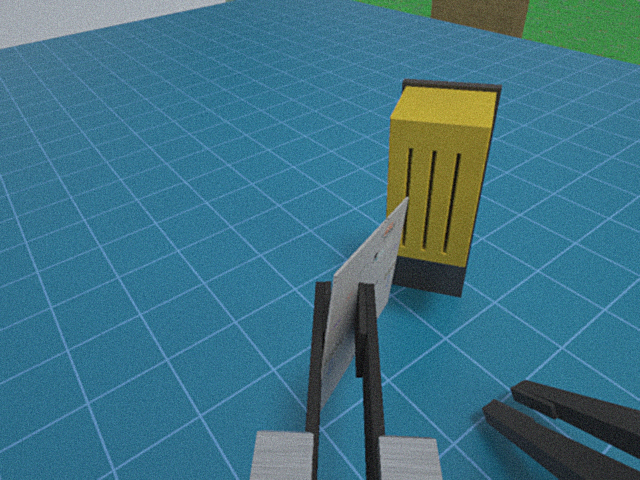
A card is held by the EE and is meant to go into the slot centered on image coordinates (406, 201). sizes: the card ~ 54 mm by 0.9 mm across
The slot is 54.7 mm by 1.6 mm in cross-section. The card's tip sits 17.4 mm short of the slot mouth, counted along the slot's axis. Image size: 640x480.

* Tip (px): (396, 252)
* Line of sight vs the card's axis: 26.1 degrees
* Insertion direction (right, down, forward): [0.33, -0.61, 0.72]
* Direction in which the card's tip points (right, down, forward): [0.40, -0.34, 0.85]
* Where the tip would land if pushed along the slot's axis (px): (404, 229)
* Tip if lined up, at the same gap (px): (398, 223)
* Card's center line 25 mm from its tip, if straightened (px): (384, 288)
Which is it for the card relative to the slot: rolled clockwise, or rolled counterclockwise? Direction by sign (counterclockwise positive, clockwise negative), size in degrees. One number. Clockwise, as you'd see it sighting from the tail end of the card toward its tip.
-3.6
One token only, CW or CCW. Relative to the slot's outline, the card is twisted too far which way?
CW
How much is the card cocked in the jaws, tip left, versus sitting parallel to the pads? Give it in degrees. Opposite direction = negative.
-21.4
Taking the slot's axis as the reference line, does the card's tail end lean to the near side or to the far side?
Near side
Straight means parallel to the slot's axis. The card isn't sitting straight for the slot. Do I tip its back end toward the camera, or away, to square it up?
Away
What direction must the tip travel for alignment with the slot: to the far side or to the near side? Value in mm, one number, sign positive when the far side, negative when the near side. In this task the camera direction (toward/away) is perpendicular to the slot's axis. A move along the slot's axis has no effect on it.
-16.4
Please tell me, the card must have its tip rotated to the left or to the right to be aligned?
To the left.
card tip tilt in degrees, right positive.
7.7
